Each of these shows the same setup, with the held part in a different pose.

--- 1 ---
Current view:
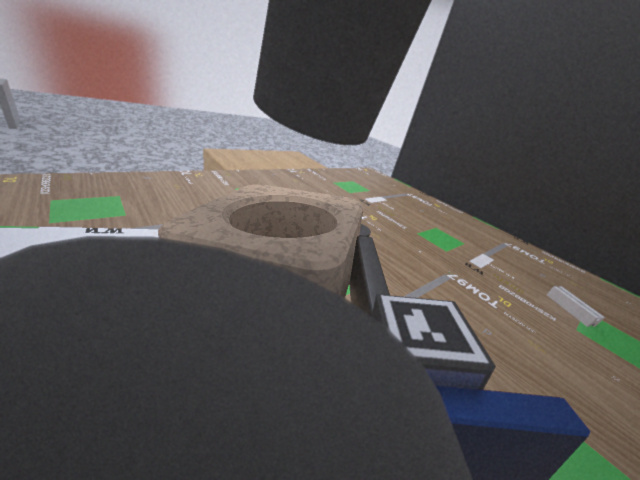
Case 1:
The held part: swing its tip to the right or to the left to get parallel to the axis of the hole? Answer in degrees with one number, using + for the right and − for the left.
+13

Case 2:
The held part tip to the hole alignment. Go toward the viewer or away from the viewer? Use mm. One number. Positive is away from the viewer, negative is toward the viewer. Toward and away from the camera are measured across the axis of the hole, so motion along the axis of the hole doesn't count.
+2.8

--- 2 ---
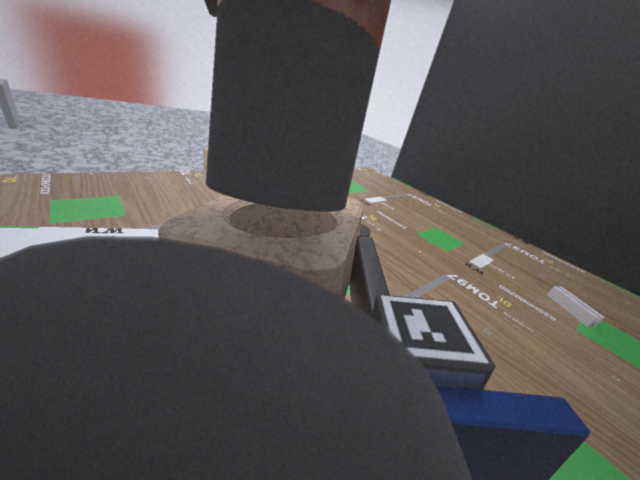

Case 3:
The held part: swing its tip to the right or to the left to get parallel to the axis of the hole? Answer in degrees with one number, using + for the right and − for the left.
+7

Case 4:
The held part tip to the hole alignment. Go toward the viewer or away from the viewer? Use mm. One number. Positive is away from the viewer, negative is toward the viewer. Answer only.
+20.8

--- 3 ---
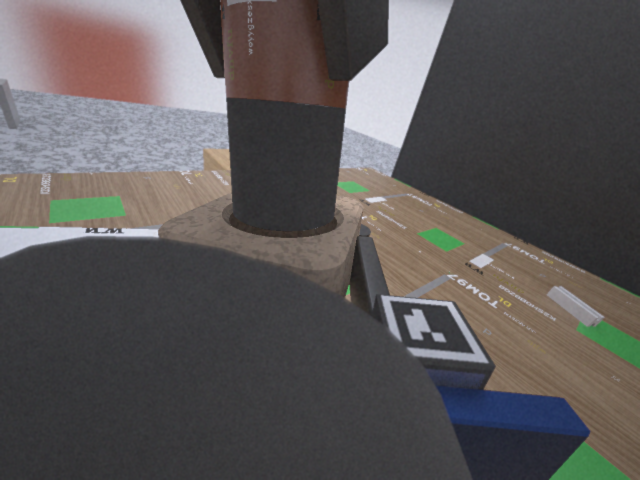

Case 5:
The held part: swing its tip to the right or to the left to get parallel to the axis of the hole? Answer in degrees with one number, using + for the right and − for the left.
0

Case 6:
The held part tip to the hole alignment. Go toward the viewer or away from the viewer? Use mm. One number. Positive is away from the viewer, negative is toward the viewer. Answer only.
0.0

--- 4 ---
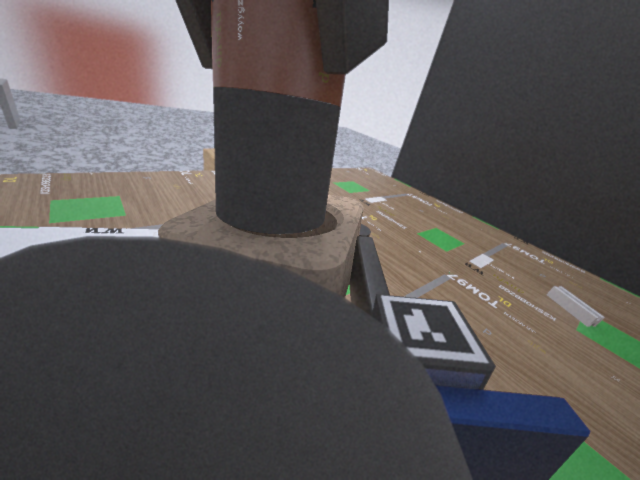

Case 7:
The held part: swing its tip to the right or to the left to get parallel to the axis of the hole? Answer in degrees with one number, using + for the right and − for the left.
+3

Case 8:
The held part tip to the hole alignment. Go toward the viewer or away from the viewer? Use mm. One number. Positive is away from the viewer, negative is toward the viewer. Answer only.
+4.9

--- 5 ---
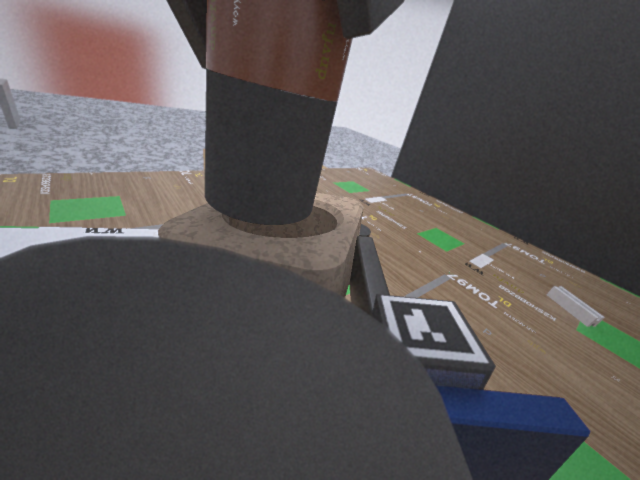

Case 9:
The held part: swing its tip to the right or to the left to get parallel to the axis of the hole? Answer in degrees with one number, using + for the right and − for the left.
+7

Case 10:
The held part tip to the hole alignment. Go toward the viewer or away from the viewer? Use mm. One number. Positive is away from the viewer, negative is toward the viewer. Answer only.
+1.4

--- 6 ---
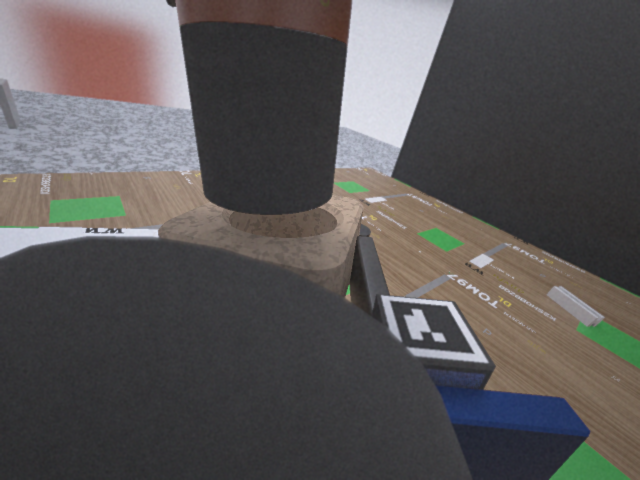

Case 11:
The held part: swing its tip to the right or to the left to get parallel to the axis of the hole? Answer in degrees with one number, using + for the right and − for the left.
-1

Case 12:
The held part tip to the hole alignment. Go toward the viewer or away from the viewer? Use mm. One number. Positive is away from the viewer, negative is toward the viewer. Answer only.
+13.8
